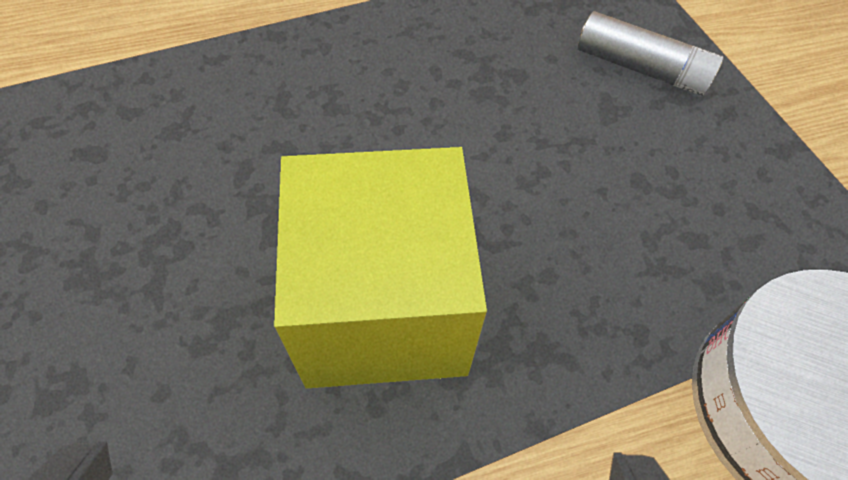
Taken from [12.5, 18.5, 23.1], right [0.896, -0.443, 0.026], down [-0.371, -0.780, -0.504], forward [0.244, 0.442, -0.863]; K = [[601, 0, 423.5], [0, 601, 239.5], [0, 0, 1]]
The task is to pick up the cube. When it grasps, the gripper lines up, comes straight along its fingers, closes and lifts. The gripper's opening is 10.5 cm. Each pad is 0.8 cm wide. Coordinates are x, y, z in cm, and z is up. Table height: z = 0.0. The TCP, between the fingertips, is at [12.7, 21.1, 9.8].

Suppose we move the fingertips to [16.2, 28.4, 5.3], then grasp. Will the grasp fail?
No.
